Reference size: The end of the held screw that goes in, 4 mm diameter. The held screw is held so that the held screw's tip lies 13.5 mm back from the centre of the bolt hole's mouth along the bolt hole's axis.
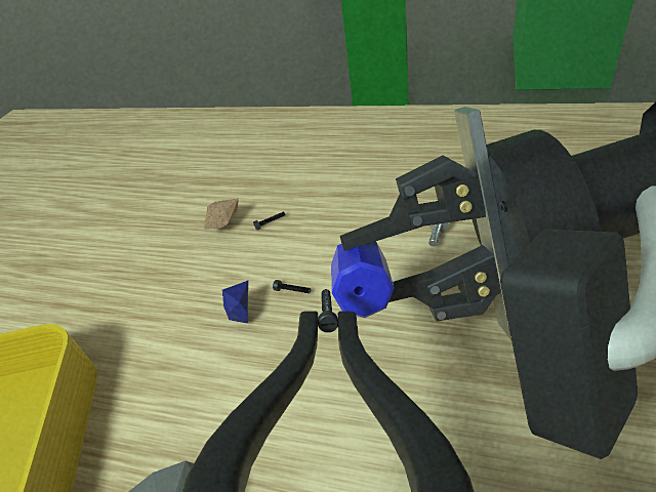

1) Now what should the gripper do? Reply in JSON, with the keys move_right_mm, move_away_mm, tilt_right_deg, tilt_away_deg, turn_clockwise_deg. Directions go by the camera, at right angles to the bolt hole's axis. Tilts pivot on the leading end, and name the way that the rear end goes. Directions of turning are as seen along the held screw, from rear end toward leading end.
{"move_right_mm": 14.4, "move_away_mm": 6.9, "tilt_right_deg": -2, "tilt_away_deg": 0, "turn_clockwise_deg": 0}
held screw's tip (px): [325, 293]
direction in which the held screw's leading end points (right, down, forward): [-0.04, -0.36, 0.93]
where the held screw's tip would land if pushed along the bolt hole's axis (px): [325, 279]
